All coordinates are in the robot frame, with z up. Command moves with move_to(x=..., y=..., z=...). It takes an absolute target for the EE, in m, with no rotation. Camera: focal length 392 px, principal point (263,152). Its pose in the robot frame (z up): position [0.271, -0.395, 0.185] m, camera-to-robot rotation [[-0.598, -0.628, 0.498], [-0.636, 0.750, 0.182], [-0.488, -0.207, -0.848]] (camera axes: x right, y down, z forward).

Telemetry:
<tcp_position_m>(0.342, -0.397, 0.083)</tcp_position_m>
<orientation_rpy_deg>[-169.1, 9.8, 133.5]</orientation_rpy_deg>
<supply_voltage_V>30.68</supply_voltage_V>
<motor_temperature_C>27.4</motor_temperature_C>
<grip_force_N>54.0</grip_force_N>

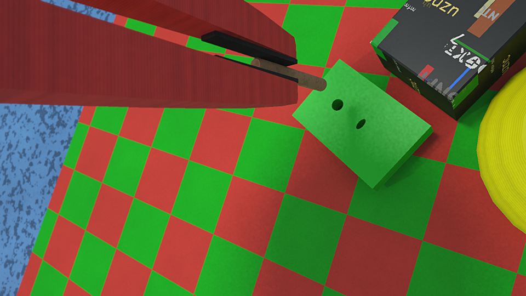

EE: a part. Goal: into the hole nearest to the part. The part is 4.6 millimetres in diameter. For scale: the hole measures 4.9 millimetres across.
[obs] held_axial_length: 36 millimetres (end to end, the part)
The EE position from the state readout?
(0.342, -0.397, 0.083)
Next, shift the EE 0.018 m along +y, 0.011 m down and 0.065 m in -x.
move_to(x=0.277, y=-0.379, z=0.072)
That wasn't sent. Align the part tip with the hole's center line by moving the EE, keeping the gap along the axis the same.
move_to(x=0.343, y=-0.396, z=0.083)
